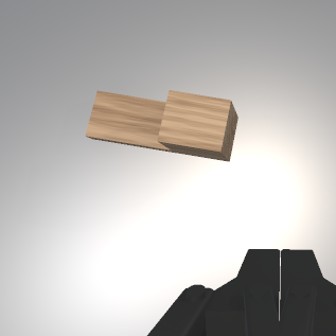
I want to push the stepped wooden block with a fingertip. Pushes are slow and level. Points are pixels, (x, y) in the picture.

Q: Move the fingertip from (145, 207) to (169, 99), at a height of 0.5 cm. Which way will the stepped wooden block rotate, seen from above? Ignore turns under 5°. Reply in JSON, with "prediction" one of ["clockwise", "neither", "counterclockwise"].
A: {"prediction": "clockwise"}
